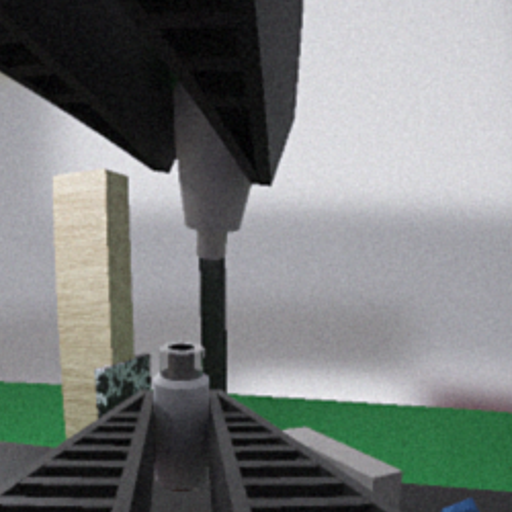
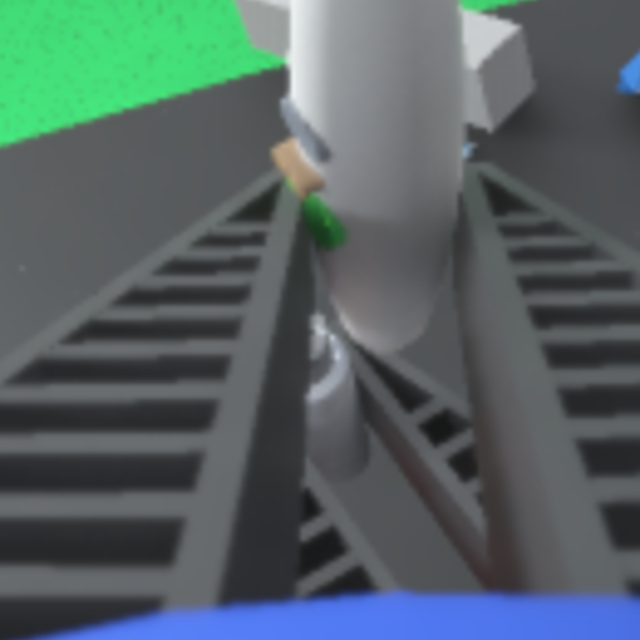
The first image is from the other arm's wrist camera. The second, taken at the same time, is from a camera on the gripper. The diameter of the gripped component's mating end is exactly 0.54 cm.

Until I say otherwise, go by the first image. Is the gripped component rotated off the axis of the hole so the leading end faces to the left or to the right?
Left

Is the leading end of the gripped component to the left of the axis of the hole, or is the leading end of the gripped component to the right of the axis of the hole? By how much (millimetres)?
Right, 5.7 mm

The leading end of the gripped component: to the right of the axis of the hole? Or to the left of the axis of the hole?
Right

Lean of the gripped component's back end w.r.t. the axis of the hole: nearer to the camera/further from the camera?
Nearer

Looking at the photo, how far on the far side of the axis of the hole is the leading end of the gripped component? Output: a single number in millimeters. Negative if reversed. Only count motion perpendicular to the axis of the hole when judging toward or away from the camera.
-23.3

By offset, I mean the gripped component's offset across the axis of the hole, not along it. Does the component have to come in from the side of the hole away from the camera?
No
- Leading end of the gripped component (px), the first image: [210, 255]
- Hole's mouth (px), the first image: [181, 347]
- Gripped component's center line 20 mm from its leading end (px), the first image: [217, 144]
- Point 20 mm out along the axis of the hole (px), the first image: [181, 260]
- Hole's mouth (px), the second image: [293, 334]
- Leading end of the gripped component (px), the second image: [386, 334]
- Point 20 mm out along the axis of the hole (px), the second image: [265, 248]
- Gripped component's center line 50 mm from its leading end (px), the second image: [377, 64]
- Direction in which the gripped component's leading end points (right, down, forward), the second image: [0.02, 0.54, 0.84]
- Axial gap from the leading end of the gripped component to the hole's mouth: 24.0 mm
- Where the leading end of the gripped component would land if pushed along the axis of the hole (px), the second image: [409, 435]
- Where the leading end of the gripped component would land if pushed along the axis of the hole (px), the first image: [208, 382]

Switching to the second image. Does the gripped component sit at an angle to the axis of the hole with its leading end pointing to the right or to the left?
Left
